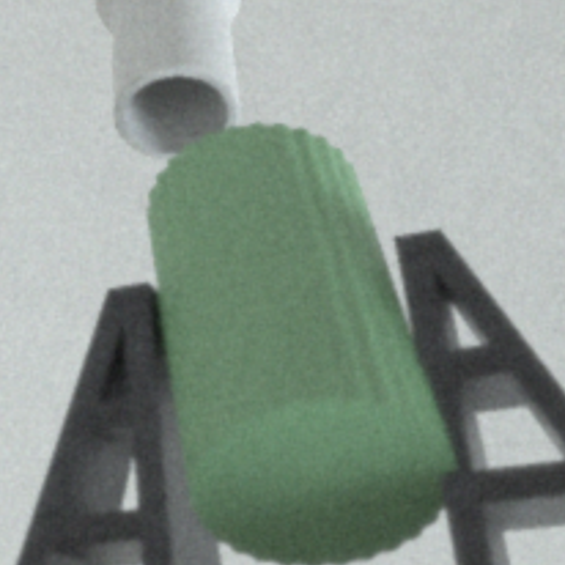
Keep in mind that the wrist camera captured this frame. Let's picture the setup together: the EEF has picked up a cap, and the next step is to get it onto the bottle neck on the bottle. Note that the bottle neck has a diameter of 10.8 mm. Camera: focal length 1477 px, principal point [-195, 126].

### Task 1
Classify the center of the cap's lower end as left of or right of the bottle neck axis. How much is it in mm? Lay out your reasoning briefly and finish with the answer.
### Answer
Leading end at [251, 205], bottle neck at [176, 115]
Gap along the axis ≈ 11.6 mm
Pushed straight on, it lands at [240, 115]
Its miss has a component of 63.8 px right
Scale that way ≈ 11.9 px/mm
Offset = 63.8 / 11.9 = 5.4 mm
Final answer: 5.4 mm right
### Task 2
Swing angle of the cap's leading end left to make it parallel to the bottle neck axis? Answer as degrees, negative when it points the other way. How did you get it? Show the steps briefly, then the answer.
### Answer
Leading end at [251, 205]
20 mm back along its center line: [296, 387]
If it were straight, that would be at [276, 397]
The difference has a component of 21.4 px right
At about 14.9 px/mm, that's 21.4 / 14.9 = 1.4 mm
Its tail end leans asin(1.4 / 20) = 4° that way, so its leading end points left
Final answer: -4
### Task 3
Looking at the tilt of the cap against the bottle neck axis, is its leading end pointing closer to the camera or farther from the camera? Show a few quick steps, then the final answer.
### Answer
Leading end at [251, 205]
20 mm back along its center line: [296, 387]
If it were straight, that would be at [276, 397]
The difference has a component of 8.5 px closer to the camera
At about 9.38 px/mm, that's 8.5 / 9.38 = 0.9 mm
Its tail end leans asin(0.9 / 20) = 3° that way, so its leading end points farther from the camera
Final answer: Farther
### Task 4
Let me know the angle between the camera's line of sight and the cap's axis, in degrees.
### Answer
41
